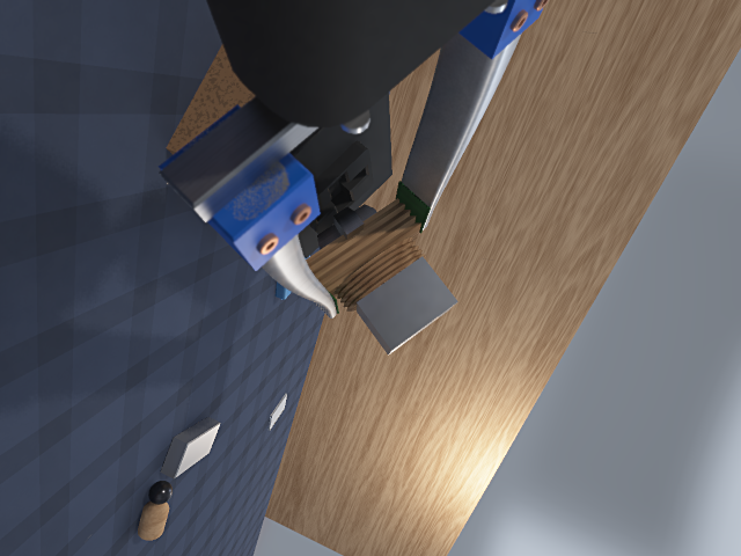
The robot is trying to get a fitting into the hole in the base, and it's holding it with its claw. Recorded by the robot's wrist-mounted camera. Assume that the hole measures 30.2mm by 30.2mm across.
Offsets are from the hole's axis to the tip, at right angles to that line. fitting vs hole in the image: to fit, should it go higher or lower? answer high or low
high

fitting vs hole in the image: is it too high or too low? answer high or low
low

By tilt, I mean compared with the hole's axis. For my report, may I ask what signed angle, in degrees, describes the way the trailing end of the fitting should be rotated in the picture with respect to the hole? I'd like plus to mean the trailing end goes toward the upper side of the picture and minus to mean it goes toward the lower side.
+9°

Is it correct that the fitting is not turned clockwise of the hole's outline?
No

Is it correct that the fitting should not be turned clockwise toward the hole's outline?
Yes

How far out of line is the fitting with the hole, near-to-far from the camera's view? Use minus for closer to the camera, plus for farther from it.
+9.2 mm

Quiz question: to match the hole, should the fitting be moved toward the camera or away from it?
Toward it

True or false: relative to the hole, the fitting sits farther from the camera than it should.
True
